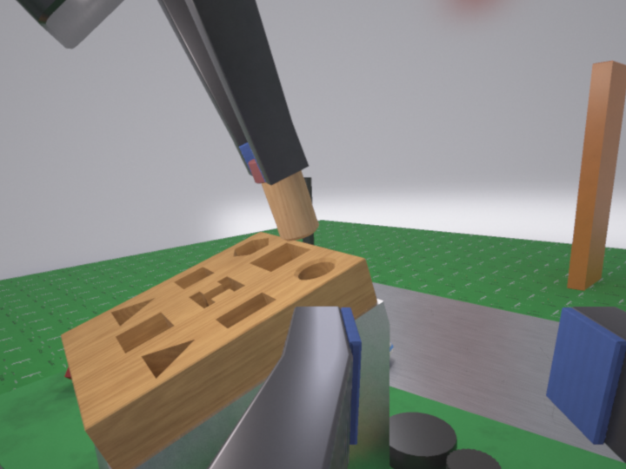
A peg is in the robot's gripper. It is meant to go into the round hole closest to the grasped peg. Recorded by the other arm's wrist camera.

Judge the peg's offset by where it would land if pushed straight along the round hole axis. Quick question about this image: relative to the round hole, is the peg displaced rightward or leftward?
It's displaced leftward.
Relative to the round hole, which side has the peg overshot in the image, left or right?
Left
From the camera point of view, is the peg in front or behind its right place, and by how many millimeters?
In front, 7.5 mm
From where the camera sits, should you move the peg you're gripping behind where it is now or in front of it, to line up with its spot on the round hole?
Behind
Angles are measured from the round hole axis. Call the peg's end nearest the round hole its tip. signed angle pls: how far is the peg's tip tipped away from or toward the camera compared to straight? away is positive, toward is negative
-3°
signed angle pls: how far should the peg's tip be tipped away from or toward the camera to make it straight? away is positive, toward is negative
+3°
